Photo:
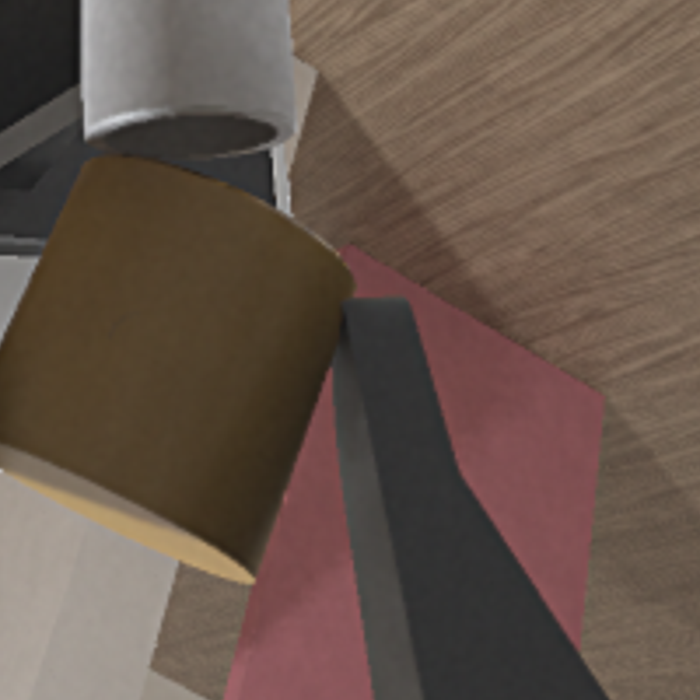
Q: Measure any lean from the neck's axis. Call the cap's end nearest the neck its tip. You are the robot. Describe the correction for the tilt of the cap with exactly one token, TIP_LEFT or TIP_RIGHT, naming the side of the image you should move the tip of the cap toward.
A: TIP_LEFT
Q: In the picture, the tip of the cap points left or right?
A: right
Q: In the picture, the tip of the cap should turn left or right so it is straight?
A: left
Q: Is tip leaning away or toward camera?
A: away
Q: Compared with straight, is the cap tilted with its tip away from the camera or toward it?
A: It's tilted with its tip away from the camera.
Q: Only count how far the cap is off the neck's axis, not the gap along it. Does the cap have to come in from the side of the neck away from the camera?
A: Yes
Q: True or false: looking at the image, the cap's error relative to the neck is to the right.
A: True
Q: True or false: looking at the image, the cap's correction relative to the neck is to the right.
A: False
